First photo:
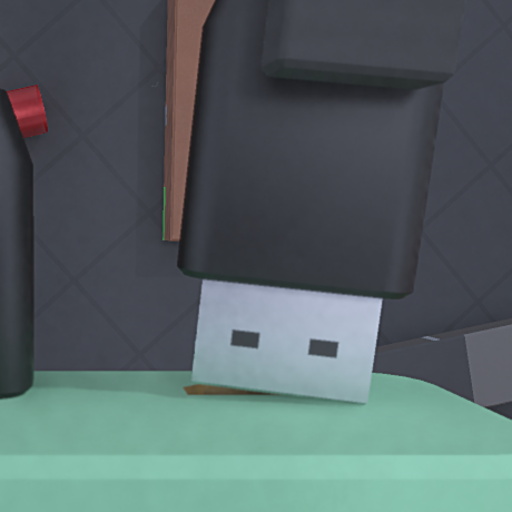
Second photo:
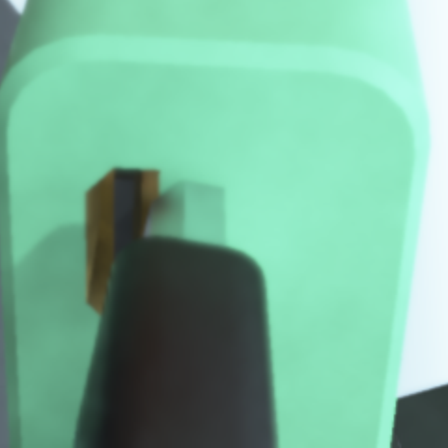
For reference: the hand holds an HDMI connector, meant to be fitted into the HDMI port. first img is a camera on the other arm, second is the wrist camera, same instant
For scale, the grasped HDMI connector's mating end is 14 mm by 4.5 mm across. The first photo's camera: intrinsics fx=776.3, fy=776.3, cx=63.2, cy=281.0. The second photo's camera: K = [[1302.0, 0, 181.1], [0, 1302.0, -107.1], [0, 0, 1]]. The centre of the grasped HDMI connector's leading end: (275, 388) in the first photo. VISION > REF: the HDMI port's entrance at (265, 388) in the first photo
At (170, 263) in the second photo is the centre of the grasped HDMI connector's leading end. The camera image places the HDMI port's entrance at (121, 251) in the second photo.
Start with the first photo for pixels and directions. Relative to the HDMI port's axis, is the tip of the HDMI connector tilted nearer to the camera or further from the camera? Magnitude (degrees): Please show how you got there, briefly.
If it were straight, the HDMI connector would be seen about 78° from end-on
It's seen about 77° from end-on
Its rear end leans 78 - 77 = 1° nearer to the camera, so its tip points further from the camera
So: 1° further
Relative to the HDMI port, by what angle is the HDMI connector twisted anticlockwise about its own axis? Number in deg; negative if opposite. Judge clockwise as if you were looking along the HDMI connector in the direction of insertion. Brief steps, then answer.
Across its tip, its midline runs from (191, 377) to (361, 399)
Matched to the HDMI port, that would run from (192, 380) to (357, 395)
So it's rolled about 10° clockwise
So: -10
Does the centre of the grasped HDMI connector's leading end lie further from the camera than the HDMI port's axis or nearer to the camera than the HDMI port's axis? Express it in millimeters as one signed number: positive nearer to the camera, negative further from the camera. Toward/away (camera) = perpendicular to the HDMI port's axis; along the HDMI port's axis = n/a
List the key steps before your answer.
The first photo: tip at (275, 388), HDMI port at (265, 388)
The second photo: tip at (170, 263), HDMI port at (121, 251)
Let g be the gap along the axis, d the offset away from the first photo's camera, and s the offset to the right in the first photo
s ≈ 0.8 mm
In the first photo it looks 0.1 mm out along the axis: 0.98 g + 0.21 d = 0.1
In the second photo it looks 3.4 mm across the axis (right is positive): -0.99 d + 0.16 s = 3.4
Solving: g = 0.8 mm, d = -3.3 mm
So: 3.3
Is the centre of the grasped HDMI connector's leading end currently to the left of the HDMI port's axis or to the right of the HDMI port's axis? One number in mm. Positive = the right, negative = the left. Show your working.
Tip at (275, 388), HDMI port at (265, 388)
Gap along the axis ≈ 0.8 mm
Pushed straight in, it lands at (274, 397)
Its miss has a component of 9.7 px to the right
Scale that way ≈ 11.93 px/mm
Offset = 9.7 / 11.93 = 0.8 mm
So: 0.8
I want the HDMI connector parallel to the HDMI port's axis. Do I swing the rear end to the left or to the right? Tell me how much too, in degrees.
6° left
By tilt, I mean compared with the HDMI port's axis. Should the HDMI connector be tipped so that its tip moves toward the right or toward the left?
Its tip should move toward the right.
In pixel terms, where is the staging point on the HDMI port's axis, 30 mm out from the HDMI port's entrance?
(273, 44)
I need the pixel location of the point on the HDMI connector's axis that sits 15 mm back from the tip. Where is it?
(297, 210)
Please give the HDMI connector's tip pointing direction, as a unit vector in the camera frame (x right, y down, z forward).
[-0.09, 0.99, 0.13]
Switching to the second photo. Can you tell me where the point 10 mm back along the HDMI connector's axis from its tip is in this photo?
(167, 366)
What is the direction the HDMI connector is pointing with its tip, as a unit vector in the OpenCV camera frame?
[0.01, -0.37, 0.93]
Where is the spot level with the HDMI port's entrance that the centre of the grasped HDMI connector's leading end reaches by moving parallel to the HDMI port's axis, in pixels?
(171, 254)
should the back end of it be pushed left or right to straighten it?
left
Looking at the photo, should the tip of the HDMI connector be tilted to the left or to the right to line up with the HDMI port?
To the right.
